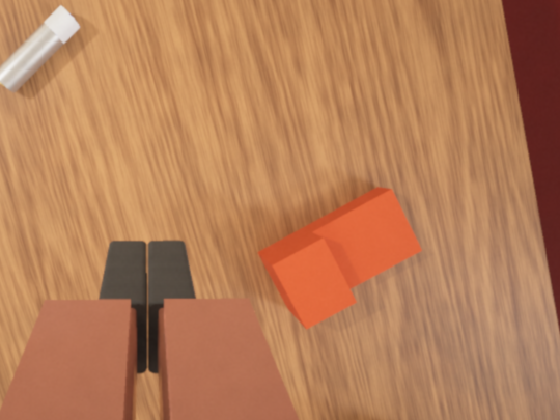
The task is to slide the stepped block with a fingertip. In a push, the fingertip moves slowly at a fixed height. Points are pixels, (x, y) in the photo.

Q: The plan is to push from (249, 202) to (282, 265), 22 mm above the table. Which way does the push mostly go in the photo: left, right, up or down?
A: down

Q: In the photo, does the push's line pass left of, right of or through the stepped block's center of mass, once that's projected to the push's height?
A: Left of it

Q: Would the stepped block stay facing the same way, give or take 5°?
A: No.
